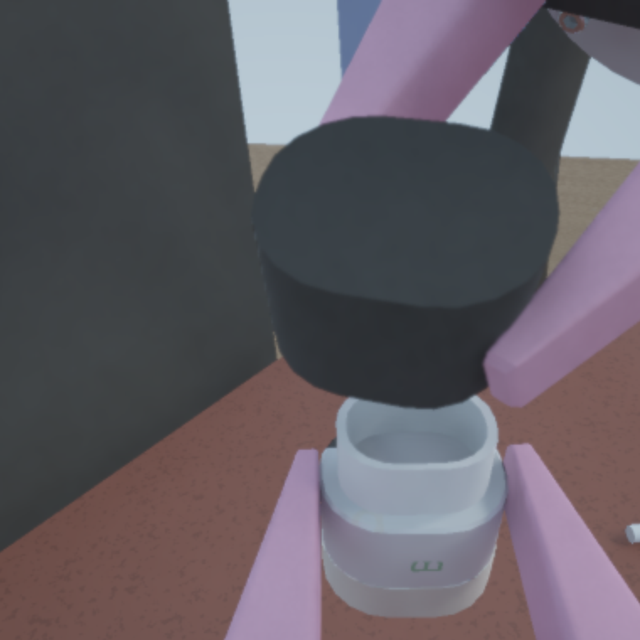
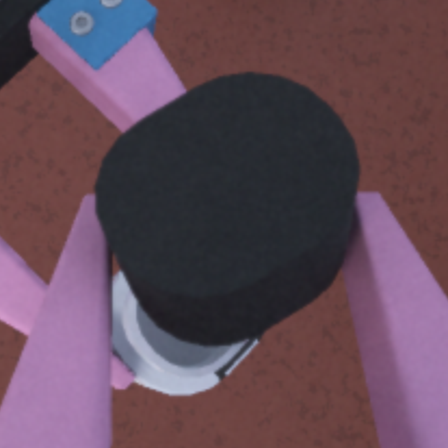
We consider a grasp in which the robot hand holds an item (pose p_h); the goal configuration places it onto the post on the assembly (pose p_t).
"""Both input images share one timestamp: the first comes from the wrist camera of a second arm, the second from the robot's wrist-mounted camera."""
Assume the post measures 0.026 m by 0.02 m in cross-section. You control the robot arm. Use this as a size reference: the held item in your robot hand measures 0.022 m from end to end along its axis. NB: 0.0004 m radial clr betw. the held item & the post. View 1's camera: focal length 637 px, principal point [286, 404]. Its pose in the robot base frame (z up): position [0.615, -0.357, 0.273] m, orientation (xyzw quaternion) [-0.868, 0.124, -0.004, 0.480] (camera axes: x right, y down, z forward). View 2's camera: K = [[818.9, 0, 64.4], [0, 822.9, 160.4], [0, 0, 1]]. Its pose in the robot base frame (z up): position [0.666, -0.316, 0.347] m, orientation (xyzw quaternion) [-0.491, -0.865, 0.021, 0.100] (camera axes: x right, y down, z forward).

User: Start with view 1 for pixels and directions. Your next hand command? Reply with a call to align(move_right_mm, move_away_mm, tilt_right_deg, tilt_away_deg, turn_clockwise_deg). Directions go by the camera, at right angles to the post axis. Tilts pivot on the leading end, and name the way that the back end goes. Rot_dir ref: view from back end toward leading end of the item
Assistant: align(4.5, 5.1, -2, 20, -15)
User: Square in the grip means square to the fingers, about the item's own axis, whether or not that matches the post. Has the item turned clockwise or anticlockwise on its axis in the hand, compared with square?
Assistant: Anticlockwise
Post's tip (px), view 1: [415, 424]
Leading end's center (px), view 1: [391, 320]
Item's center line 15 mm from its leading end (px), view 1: [397, 245]
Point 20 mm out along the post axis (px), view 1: [423, 324]
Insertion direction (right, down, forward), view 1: [0.07, 0.74, 0.67]
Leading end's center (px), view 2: [232, 244]
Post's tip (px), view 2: [200, 301]
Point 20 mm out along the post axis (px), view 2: [224, 294]
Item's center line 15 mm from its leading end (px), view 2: [226, 201]
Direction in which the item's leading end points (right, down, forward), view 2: [0.23, 0.46, 0.86]
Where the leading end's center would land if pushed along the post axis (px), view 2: [202, 261]
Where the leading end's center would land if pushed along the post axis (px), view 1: [385, 444]
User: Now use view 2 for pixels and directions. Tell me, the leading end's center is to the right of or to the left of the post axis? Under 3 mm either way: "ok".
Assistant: ok
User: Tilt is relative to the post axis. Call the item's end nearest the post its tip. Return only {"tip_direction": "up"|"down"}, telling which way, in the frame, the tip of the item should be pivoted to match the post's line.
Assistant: {"tip_direction": "up"}
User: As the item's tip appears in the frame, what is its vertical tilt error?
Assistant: Tip tilted down
